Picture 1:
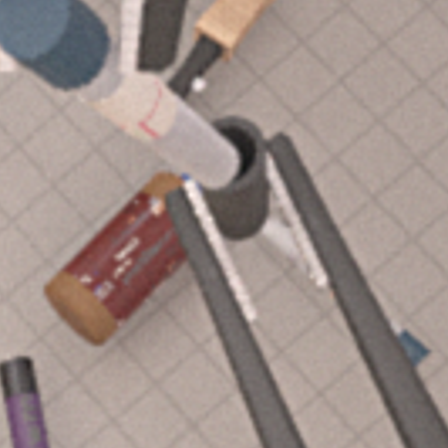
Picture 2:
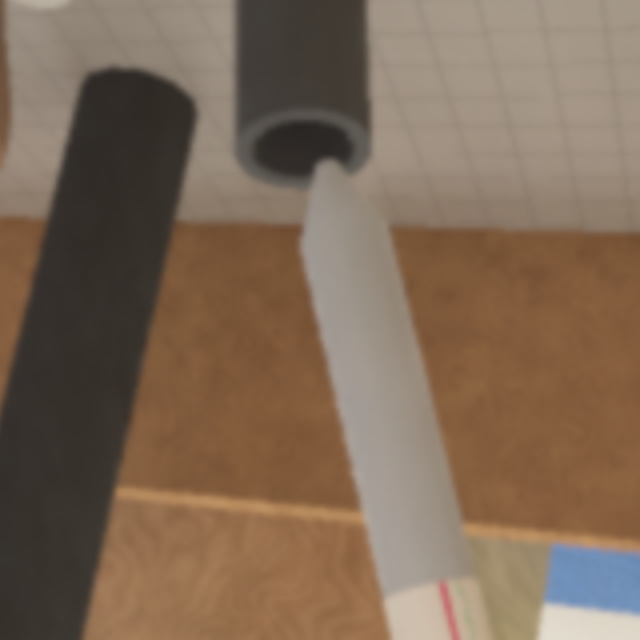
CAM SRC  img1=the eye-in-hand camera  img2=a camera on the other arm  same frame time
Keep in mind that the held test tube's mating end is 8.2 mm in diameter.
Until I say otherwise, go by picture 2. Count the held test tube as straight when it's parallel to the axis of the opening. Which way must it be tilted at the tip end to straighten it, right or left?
right

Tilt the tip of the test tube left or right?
Right

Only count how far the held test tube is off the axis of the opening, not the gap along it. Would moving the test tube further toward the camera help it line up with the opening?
No

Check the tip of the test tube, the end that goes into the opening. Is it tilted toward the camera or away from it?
Toward the camera

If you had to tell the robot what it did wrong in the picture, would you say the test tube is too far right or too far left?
I'd say it's too far right.

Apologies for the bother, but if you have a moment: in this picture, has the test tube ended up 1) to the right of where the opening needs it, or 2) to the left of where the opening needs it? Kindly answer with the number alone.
1

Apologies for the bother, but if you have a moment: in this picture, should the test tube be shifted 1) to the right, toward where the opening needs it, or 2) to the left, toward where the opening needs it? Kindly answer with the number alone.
2
